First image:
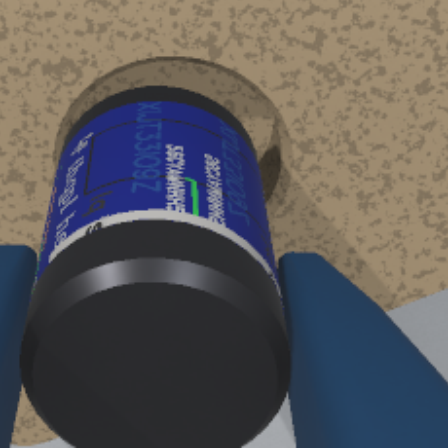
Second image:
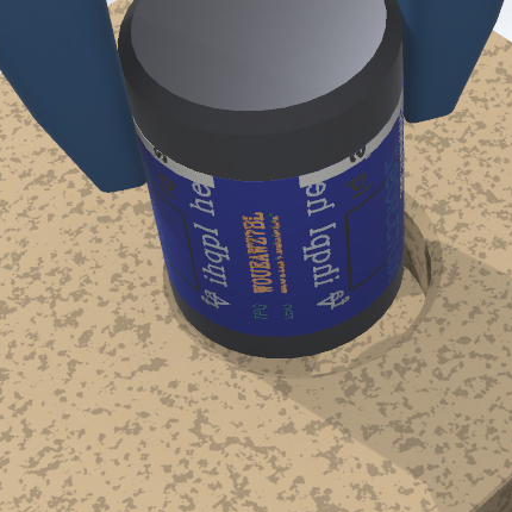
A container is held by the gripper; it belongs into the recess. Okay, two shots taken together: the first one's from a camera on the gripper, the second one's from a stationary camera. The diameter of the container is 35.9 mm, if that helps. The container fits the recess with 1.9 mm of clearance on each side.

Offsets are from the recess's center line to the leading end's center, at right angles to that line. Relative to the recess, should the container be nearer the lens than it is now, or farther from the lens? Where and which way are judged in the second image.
Farther

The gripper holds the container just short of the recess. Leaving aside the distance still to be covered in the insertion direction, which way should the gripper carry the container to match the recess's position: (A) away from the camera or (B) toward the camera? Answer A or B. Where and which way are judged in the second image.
A

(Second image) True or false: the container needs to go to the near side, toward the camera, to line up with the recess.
False

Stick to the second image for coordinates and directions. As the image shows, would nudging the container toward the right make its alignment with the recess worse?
No
